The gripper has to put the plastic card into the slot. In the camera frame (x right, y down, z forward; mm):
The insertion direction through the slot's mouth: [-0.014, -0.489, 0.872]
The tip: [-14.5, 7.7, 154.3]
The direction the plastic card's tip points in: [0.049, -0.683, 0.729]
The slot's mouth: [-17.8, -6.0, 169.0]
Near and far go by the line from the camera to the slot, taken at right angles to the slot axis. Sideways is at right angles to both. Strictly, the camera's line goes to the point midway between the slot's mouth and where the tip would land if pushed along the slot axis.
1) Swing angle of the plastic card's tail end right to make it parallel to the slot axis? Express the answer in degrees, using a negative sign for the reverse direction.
1
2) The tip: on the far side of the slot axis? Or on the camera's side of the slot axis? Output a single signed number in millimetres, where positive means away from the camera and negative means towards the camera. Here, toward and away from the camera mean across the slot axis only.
4.2
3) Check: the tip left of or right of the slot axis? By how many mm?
Right, 3.8 mm
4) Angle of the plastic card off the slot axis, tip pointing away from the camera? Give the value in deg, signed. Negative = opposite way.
-14
